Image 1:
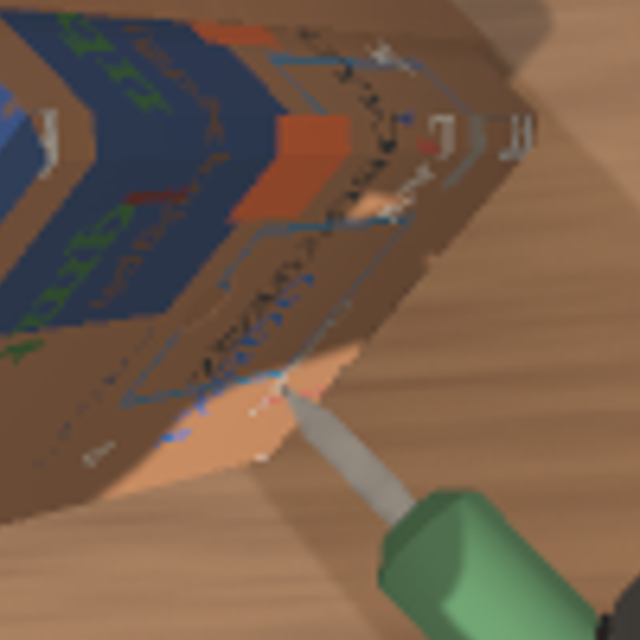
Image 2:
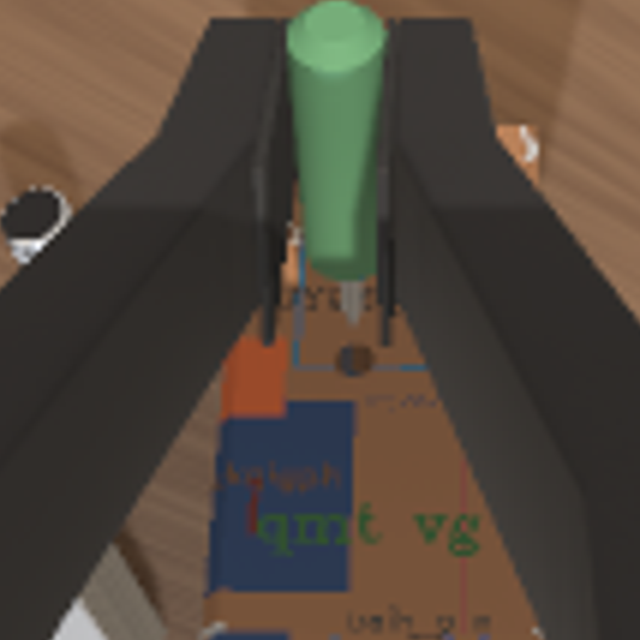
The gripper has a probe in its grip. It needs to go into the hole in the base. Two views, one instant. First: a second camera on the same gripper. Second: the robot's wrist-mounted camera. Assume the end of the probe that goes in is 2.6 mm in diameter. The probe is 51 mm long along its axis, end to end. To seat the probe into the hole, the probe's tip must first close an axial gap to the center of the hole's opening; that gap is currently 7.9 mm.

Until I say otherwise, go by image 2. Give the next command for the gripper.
It's lined up and straight, so push it straight in.
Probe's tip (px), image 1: (281, 386)
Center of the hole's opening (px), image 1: (208, 304)
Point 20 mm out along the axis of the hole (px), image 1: (404, 508)
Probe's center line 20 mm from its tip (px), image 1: (478, 591)
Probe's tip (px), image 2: (353, 324)
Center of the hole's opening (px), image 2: (354, 359)
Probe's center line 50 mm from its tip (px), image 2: (334, 28)
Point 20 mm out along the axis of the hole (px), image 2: (347, 260)
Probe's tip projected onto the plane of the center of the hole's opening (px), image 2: (355, 362)
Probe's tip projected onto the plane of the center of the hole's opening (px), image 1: (204, 306)
